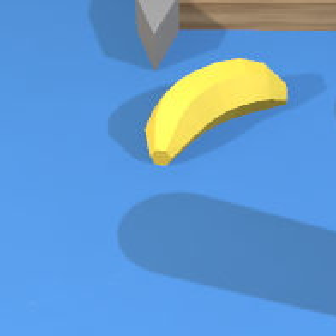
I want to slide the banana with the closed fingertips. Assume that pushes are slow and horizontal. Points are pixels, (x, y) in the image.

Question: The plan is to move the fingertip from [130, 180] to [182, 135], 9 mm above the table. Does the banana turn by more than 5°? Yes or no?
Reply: No
